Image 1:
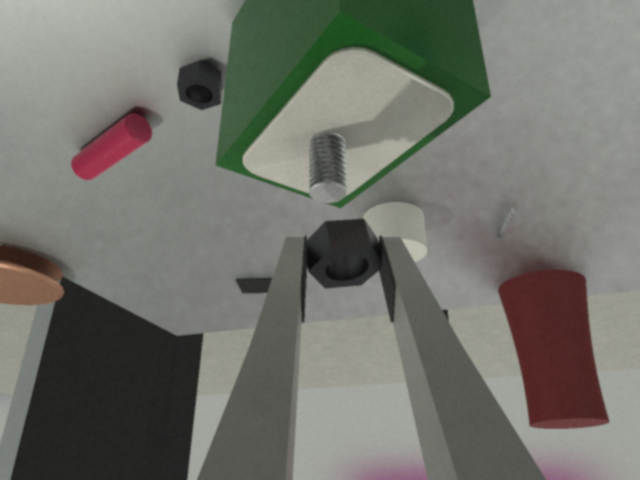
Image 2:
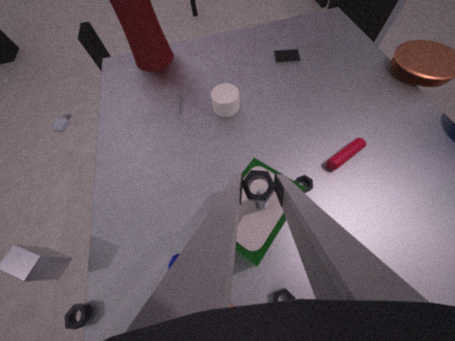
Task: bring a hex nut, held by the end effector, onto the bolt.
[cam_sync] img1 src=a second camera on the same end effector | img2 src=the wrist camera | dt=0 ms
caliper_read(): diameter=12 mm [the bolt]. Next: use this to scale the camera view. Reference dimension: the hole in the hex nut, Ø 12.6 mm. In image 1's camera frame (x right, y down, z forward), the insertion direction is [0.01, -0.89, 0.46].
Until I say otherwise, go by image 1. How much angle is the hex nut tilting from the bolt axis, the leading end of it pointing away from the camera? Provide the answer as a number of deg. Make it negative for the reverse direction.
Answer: 10
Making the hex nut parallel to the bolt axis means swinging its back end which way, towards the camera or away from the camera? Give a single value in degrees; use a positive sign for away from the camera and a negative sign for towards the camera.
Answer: 10
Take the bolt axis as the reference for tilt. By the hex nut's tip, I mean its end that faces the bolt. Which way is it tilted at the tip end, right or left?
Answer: left
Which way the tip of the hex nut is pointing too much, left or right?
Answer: It points too much to the left.
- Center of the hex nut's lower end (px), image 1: x=340, y=240
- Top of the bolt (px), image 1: x=327, y=193
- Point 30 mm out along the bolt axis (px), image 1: x=327, y=284
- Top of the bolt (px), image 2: x=262, y=195
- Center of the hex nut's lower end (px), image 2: x=259, y=188
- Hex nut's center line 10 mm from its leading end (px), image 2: x=258, y=184
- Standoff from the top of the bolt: 16.0 mm
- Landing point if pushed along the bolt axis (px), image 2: x=257, y=195
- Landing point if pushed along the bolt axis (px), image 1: x=340, y=193
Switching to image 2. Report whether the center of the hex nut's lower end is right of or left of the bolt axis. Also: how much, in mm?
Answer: 3.7 mm left
